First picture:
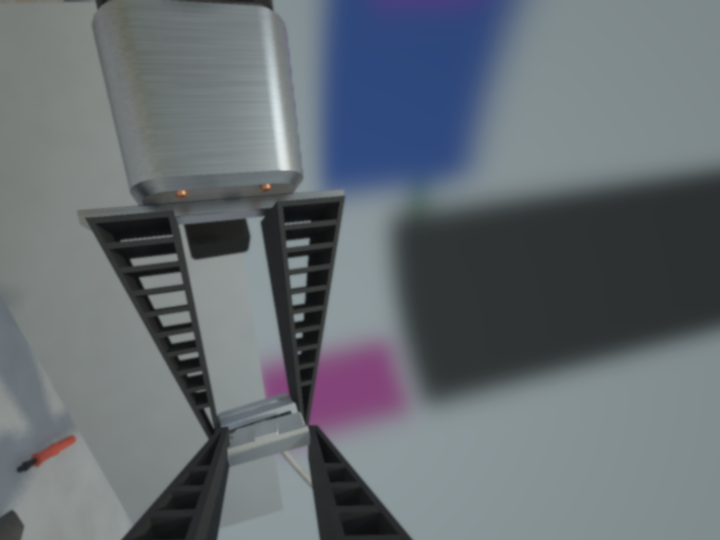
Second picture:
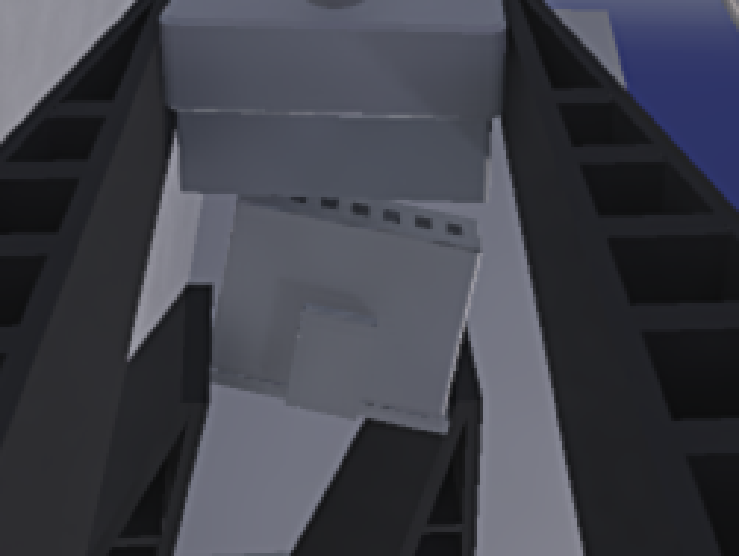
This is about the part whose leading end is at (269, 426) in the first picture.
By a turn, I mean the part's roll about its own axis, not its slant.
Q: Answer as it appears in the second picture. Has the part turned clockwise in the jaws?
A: yes
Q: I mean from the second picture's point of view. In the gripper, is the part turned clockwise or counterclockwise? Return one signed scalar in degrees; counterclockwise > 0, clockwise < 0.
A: -15
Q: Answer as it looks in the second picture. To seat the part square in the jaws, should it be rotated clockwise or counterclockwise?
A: counterclockwise
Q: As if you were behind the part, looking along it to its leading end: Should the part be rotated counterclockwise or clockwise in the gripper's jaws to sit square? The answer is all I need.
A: clockwise
